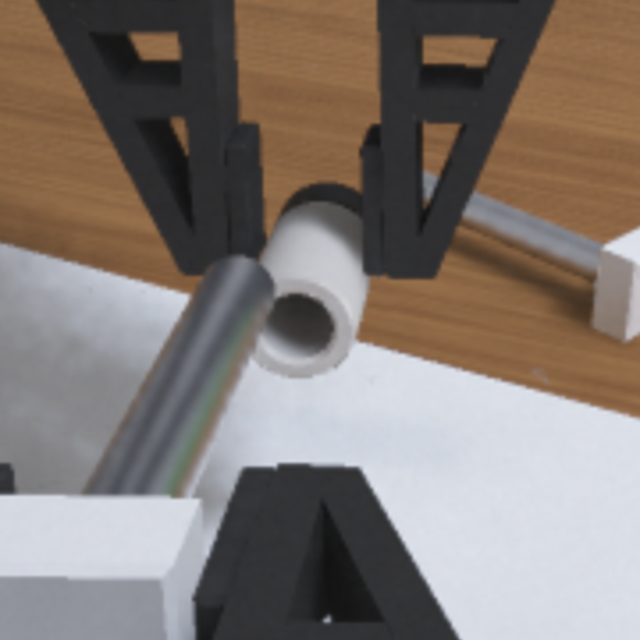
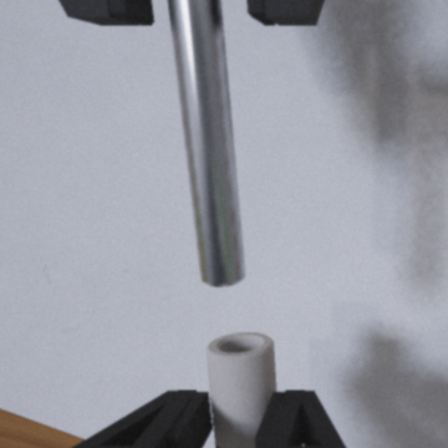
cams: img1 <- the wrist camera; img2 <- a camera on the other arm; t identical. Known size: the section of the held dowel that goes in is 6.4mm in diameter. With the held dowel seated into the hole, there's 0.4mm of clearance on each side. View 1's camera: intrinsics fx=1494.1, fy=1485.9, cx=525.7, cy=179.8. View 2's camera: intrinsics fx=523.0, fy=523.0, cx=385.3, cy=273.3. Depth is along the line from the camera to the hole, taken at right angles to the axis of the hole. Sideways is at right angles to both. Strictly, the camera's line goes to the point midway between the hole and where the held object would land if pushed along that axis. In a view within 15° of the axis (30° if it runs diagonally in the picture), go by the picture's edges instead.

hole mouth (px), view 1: (296, 328)
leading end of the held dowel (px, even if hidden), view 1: (239, 287)
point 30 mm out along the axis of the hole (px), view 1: (234, 510)
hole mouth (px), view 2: (240, 343)
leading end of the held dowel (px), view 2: (224, 281)
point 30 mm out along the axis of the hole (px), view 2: (226, 167)
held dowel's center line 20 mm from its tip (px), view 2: (209, 139)
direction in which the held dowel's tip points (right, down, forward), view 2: [0.00, 0.95, 0.31]
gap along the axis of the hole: 14.6 mm
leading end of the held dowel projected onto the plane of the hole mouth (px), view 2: (231, 373)
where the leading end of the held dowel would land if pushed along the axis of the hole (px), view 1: (270, 217)
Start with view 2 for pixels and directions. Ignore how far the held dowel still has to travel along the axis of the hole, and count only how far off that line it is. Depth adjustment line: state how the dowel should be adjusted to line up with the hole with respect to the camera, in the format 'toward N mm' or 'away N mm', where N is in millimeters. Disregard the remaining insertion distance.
away 11.7 mm
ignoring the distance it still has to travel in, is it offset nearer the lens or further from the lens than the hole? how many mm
nearer the lens, 11.7 mm
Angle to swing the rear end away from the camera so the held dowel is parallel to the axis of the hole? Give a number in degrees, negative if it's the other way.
3
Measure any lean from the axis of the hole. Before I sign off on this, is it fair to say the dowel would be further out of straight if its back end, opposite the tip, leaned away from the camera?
No
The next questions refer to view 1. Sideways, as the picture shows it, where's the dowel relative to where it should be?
Too far left
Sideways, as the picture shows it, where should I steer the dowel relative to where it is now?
Further right
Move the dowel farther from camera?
Yes
